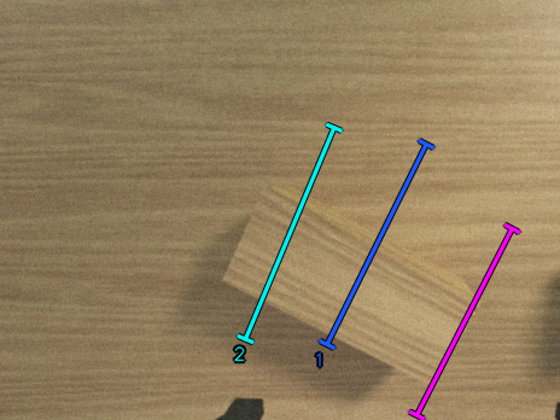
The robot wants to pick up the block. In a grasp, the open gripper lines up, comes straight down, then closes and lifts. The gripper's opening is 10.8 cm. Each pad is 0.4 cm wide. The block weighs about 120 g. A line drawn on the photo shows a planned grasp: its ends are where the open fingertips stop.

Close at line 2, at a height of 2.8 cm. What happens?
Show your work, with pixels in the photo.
Open fingertips: (245, 339) and (334, 127)
Way in: clear.
The fingers overlap it by 1.8 cm from their tips.
Width at the pads: 4.3 cm
Once gripped, the pads press on it head-on.
Weight: about 120 g
Center of mass: (356, 279), 3.7 cm horizontally from the middle of where it's gripped
The pads can hold that.
Answer: It's held firmly, and lifts cleanly.
